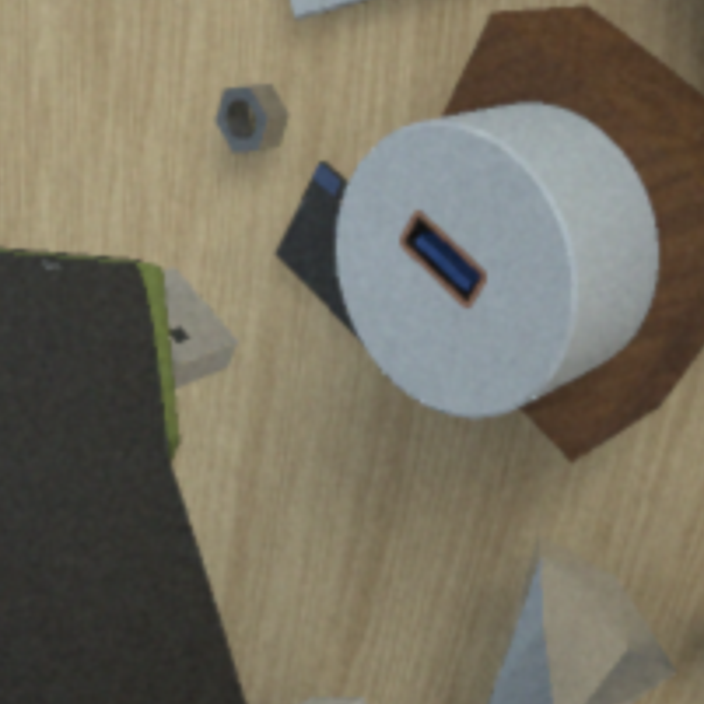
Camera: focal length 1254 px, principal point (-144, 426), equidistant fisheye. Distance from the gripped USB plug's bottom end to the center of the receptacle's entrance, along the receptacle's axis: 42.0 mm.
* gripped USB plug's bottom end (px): (202, 316)
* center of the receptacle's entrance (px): (442, 258)
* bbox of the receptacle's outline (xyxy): [403, 215, 483, 303]
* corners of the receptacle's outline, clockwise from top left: (418, 215), (483, 275), (467, 303), (403, 242)
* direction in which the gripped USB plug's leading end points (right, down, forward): [0.90, -0.34, 0.27]
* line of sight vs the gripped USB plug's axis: 57.7 degrees
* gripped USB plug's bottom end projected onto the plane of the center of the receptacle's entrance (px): (425, 246)

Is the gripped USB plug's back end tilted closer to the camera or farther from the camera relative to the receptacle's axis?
farther

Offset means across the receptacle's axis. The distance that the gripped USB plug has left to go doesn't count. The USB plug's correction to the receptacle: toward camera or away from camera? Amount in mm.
Toward camera, 2.2 mm.

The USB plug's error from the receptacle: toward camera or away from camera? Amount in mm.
Away from camera, 2.2 mm.

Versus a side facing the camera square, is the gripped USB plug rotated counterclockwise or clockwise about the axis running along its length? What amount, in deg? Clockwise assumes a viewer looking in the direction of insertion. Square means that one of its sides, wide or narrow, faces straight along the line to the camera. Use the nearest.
33.7 degrees counterclockwise
